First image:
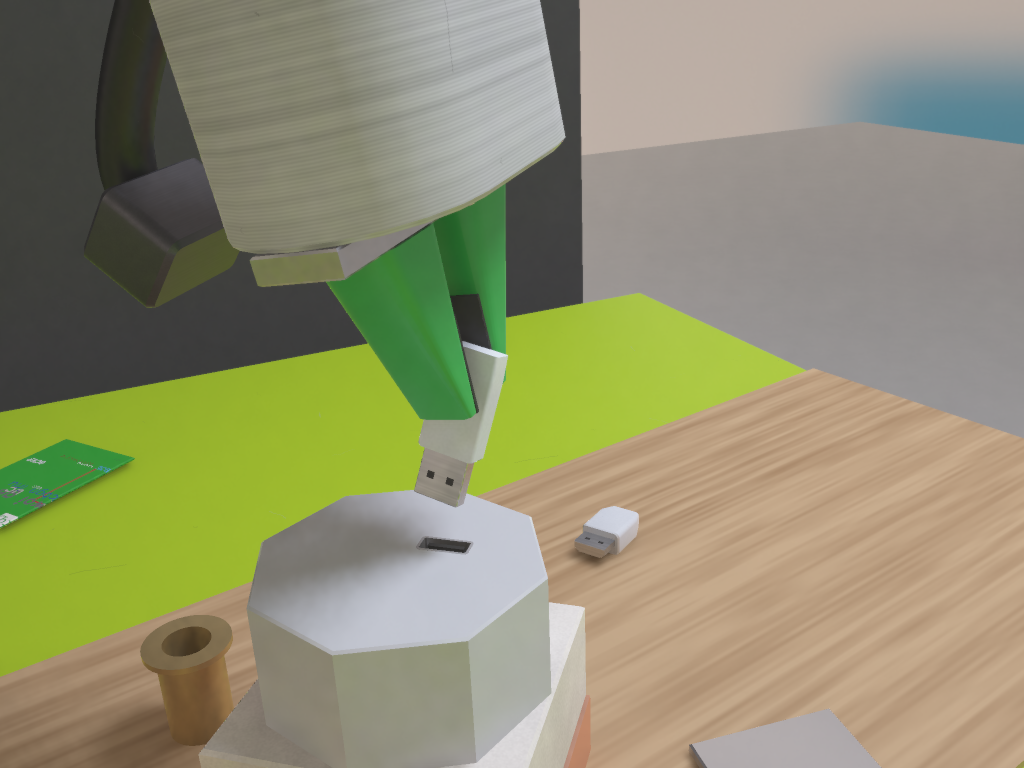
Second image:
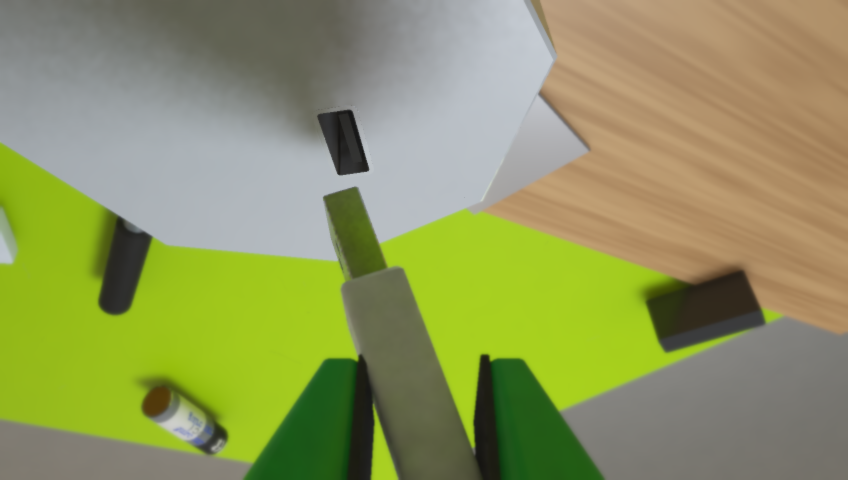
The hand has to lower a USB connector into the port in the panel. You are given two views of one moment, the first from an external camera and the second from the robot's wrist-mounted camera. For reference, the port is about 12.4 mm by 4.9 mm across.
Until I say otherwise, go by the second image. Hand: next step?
Tilt the USB connector's rear end 17° left and 10° closer to the camera, pivoting on its leading end. Roll it 7° counterclockwise, as seen from its rear end. Move the USB connector 0.7 mm farther from the camera. Then slide it straight in.
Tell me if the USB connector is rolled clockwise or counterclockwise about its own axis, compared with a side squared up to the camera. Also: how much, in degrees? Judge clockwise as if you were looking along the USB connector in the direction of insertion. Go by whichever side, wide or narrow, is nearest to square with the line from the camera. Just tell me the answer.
clockwise, 5°
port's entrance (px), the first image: (444,545)
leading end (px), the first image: (438,498)
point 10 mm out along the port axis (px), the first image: (442,510)
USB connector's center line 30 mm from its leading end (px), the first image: (468,382)
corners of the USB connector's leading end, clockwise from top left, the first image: (413,491), (421,488), (463,504), (456,508)
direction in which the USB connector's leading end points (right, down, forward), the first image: [-0.25, 0.95, 0.19]
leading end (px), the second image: (343,213)
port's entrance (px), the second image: (344,144)
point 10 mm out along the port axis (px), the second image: (344,197)
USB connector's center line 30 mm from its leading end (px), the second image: (423,440)
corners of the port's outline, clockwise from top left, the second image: (316,114), (352,108), (370,171), (337,175)
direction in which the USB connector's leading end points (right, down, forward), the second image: [-0.35, -0.85, 0.40]
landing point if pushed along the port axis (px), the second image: (343,140)
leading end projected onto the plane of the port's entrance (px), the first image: (442,544)
